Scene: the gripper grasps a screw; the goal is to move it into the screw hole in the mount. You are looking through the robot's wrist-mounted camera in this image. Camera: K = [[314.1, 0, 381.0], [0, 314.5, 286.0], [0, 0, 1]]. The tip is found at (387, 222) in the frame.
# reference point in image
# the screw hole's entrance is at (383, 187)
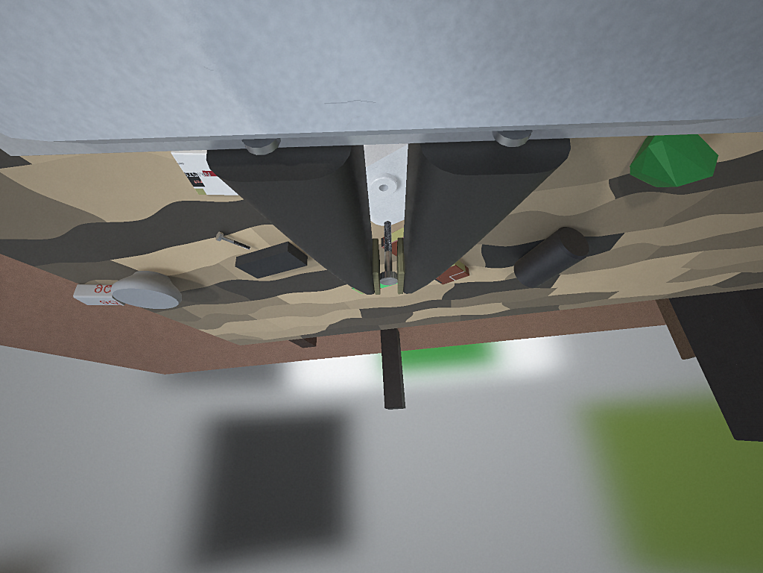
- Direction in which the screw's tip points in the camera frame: [-0.01, -0.92, 0.40]
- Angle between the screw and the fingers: 90 deg
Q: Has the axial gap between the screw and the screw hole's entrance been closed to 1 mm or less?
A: No
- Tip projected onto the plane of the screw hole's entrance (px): (383, 172)
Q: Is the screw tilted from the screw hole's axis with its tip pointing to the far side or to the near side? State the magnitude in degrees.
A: Near side, 1 deg
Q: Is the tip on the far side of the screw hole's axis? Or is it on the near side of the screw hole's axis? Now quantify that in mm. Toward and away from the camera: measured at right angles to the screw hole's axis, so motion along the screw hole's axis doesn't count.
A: Near side, 9.9 mm
